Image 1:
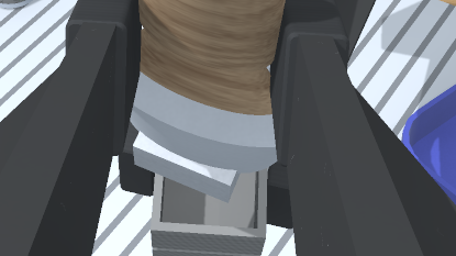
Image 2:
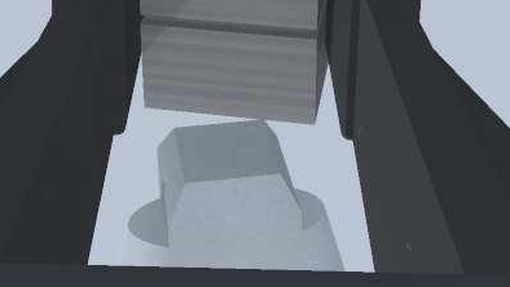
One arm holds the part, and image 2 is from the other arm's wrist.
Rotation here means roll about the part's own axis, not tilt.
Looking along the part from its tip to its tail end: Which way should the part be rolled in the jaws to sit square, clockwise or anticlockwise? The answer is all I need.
clockwise
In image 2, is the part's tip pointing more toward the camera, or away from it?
toward
